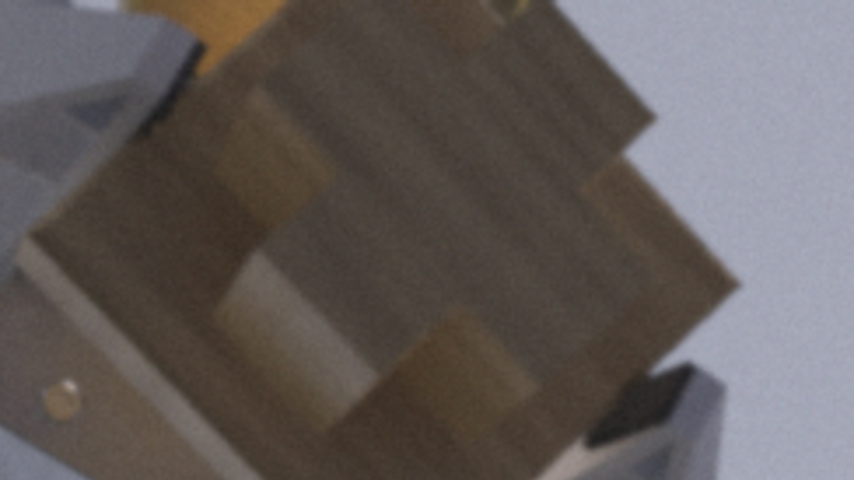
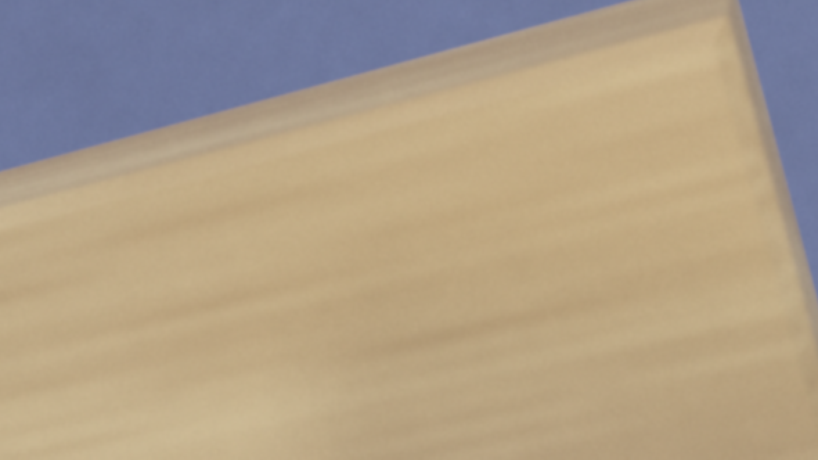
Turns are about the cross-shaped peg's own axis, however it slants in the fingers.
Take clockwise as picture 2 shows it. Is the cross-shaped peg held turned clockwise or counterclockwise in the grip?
Counterclockwise
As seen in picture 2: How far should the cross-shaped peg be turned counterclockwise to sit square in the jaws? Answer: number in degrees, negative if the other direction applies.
-16
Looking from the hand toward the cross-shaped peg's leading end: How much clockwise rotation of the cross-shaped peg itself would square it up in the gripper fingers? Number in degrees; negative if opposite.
16
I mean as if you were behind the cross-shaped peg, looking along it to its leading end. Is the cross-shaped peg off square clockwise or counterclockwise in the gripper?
Counterclockwise
